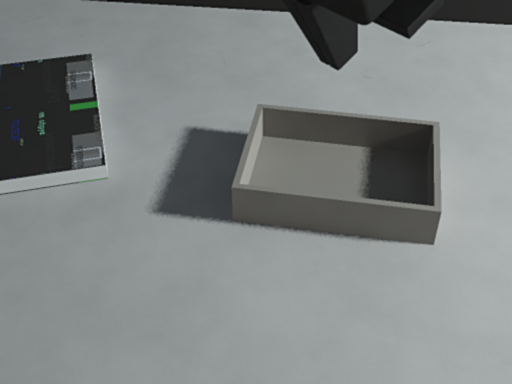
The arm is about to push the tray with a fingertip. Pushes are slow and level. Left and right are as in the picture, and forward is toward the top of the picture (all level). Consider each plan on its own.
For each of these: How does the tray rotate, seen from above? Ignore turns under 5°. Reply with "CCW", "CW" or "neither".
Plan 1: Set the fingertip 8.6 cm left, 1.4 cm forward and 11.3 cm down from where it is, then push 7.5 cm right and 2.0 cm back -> CCW
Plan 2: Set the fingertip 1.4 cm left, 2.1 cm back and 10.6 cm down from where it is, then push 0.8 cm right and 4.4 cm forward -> CW
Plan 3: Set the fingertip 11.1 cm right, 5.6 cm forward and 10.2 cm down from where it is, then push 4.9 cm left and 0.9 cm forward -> CCW
